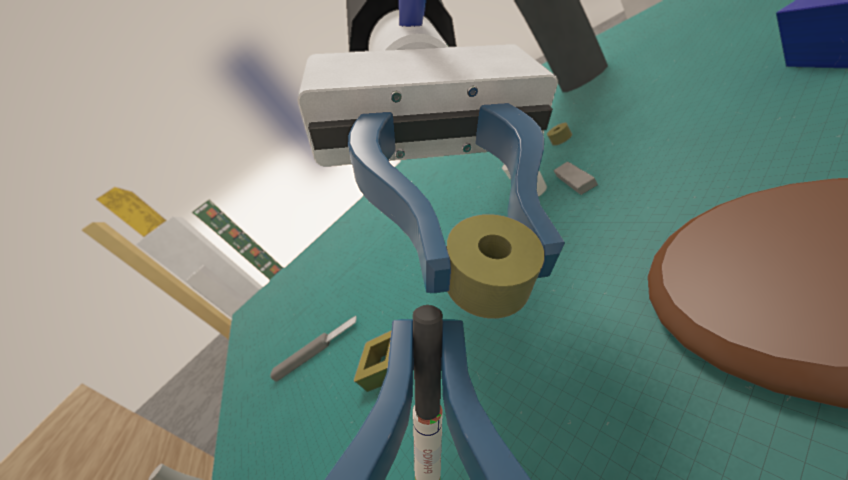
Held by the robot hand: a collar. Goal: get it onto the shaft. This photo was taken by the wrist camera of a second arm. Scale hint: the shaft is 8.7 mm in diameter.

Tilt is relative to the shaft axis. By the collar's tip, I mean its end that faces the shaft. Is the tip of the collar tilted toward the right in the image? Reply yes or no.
no
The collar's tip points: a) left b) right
a
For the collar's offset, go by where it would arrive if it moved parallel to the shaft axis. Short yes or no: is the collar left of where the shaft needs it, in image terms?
No
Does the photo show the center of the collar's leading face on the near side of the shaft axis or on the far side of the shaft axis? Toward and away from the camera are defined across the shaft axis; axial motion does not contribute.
Far side
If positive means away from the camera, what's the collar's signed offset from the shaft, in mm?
+11.1 mm
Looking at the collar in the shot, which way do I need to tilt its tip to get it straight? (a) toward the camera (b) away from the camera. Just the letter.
a
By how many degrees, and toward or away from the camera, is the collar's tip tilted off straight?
20.5 degrees, away from the camera.
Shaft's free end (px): (427, 312)
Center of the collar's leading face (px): (486, 281)
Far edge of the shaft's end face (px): (429, 304)
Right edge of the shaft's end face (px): (440, 313)
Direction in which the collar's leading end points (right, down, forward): [0.00, 0.70, 0.72]
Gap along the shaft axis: 0.0046 m
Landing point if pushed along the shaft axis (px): (485, 293)
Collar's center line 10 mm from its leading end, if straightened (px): (489, 252)
